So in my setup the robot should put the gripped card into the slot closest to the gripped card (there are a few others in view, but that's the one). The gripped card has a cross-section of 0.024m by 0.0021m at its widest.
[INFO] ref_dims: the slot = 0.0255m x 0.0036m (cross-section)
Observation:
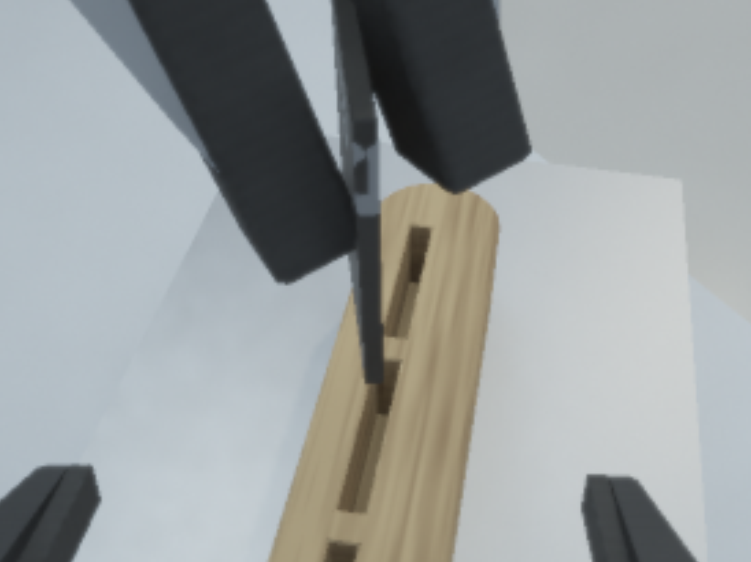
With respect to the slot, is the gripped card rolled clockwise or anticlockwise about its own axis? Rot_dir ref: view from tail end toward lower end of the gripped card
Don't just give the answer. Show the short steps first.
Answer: Across its lower end, its midline runs from (354, 306) to (372, 304)
Matched to the slot, that would run from (354, 304) to (372, 306)
So it's rolled about 17° anticlockwise
Final answer: Anticlockwise

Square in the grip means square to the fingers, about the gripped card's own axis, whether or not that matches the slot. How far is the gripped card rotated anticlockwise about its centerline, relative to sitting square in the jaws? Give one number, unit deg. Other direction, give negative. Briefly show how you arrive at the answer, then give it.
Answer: Across its lower end, its midline runs from (354, 306) to (372, 304)
Square in the fingers, that would run from (355, 308) to (371, 302)
So it's rolled about 20° clockwise
Final answer: -20

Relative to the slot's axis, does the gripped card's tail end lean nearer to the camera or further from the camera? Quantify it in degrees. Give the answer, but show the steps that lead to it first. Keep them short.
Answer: Lower end at (363, 305)
30 mm back along its center line: (352, 62)
If it were straight, that would be at (353, 60)
The difference has a component of 2.0 px nearer to the camera
At about 5.87 px/mm, that's 2.0 / 5.87 = 0.3 mm
Its tail end leans asin(0.3 / 30) = 1° that way, so its lower end points further from the camera
Final answer: Nearer, 1°

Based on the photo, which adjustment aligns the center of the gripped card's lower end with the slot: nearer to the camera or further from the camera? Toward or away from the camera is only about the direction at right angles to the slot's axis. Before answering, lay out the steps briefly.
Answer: Lower end at (363, 305), slot at (371, 429)
Gap along the axis ≈ 20.7 mm
Pushed straight in, it lands at (368, 417)
Its miss has a component of 11.9 px further from the camera
Scale that way ≈ 5.93 px/mm
Offset = 11.9 / 5.93 = 2.0 mm
Final answer: Nearer

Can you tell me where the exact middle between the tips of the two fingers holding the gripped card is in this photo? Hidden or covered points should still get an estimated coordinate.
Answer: (384, 194)

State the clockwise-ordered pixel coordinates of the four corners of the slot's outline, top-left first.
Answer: (375, 357), (401, 360), (365, 513), (336, 509)

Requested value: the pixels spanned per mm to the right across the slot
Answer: 7.6

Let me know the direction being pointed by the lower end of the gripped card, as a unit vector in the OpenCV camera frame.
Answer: [-0.06, 0.64, 0.77]
